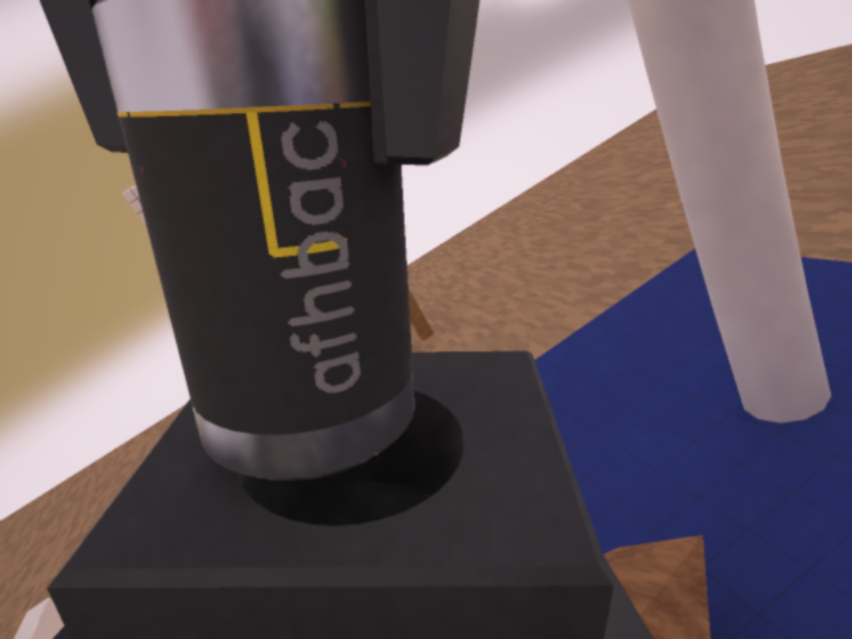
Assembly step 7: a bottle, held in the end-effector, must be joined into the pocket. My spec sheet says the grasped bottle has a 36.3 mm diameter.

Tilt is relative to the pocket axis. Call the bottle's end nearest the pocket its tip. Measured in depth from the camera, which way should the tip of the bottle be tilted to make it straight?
Away from the camera
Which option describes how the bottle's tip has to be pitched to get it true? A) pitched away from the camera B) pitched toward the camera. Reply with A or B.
A
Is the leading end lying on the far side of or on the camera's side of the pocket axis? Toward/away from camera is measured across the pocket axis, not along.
Far side
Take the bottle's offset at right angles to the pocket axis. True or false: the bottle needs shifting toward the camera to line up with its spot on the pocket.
True
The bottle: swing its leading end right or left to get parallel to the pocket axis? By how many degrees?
Left, 0.7°
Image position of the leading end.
(312, 419)
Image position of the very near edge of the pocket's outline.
(366, 522)
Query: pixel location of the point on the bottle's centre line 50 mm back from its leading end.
(267, 115)
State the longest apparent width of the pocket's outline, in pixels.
228 px
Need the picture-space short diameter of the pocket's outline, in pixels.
139 px
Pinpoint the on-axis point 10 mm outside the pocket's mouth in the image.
(348, 394)
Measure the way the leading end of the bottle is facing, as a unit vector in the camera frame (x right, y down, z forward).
[0.04, 0.91, 0.41]
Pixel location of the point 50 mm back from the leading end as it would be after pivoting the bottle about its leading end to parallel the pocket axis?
(271, 115)
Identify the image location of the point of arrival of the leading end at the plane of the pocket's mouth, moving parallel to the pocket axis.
(315, 441)
